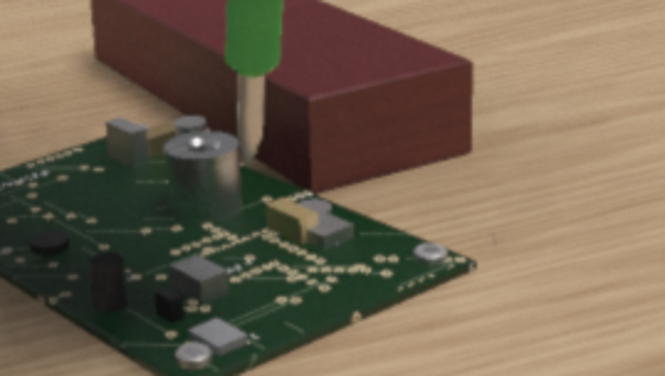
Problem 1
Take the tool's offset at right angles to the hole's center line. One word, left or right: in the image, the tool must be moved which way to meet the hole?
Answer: left
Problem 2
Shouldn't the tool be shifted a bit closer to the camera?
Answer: No
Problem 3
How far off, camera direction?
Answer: 37 mm too close to the camera.
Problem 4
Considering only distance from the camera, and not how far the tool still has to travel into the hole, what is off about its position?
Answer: It is too close to the camera
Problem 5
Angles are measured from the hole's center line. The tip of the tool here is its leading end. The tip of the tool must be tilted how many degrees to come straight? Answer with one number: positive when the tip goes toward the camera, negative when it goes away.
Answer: +8°
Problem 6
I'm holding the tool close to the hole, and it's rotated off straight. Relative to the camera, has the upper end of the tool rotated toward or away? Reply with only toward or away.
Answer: toward
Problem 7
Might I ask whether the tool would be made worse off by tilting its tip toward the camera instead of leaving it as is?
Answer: No
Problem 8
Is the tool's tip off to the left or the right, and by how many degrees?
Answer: The left, 4°
